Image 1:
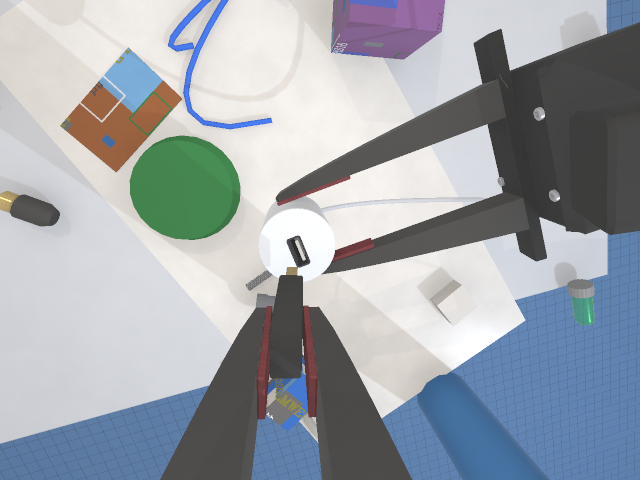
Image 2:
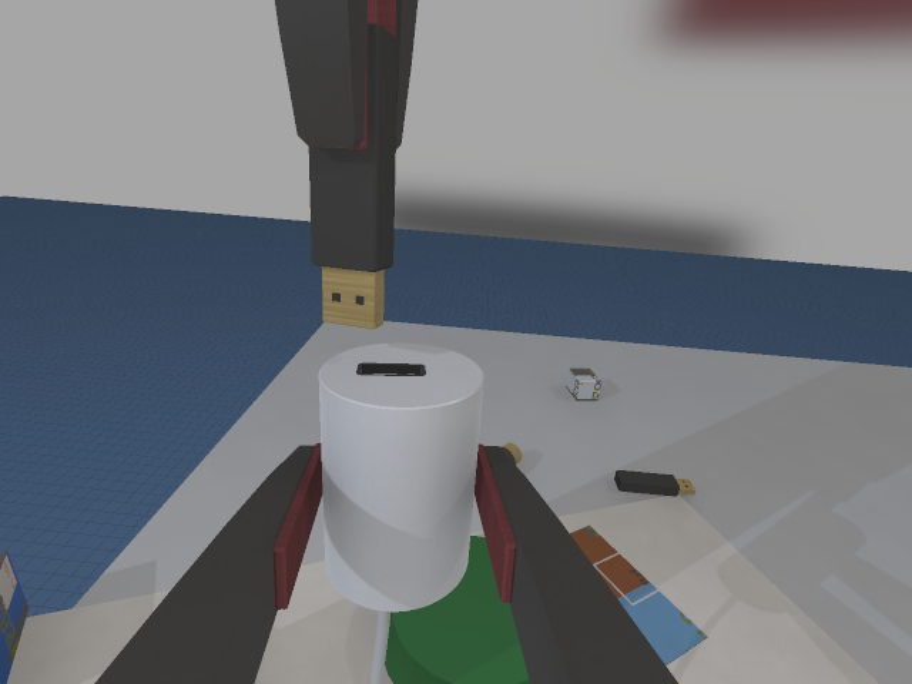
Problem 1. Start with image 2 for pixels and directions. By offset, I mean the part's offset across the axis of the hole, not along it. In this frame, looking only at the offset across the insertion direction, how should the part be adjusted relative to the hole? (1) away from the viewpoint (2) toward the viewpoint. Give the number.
2

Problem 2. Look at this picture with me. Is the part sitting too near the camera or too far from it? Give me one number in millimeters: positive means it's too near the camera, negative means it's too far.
-6.9 mm

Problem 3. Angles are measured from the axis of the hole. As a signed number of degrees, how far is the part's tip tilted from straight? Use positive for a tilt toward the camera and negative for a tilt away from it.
+3°

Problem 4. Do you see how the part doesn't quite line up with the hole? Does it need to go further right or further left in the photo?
It needs to go further right.

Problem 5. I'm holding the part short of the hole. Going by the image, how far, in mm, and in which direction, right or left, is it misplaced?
7.9 mm, left

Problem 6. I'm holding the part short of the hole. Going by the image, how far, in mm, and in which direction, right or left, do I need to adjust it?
7.9 mm, right
